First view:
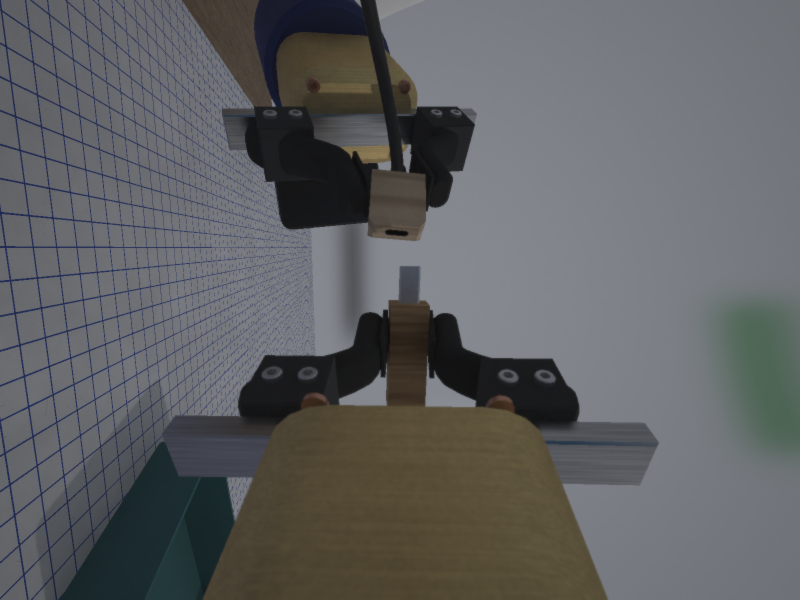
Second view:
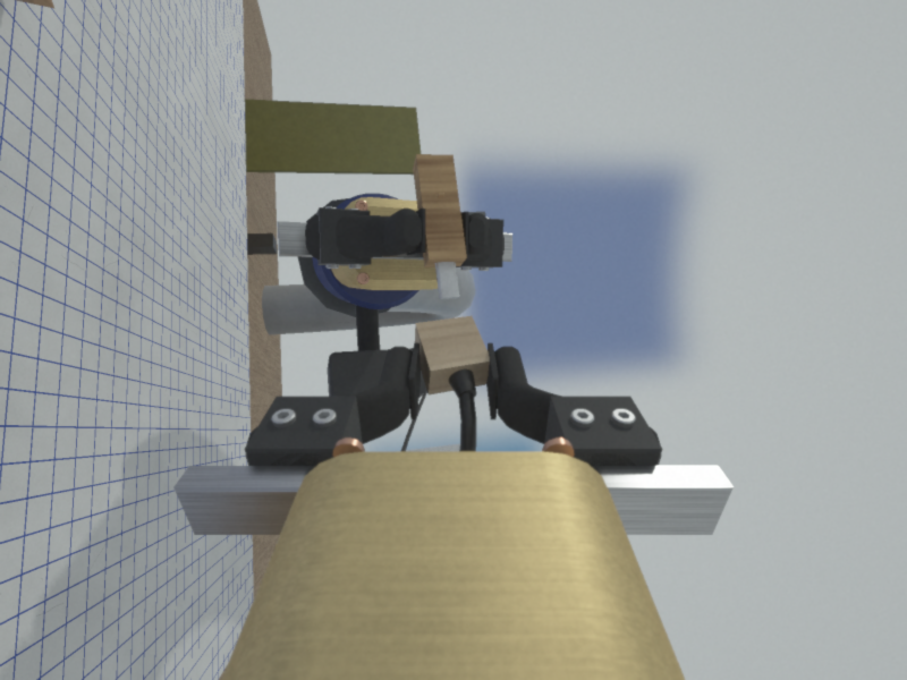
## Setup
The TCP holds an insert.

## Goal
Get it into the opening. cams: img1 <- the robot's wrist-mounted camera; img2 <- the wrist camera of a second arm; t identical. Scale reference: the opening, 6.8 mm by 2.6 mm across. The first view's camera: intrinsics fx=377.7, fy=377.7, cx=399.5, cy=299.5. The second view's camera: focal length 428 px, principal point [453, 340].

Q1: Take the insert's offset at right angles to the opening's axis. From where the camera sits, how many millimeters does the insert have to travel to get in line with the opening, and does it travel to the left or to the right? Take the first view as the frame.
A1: 4.2 mm, to the left

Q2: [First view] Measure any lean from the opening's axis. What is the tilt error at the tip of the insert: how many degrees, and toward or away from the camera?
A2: 35° toward the camera

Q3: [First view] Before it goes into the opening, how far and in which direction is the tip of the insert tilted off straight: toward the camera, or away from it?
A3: 35° toward the camera

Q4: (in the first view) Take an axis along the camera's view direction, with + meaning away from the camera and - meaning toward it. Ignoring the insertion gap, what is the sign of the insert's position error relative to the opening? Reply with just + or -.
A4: +
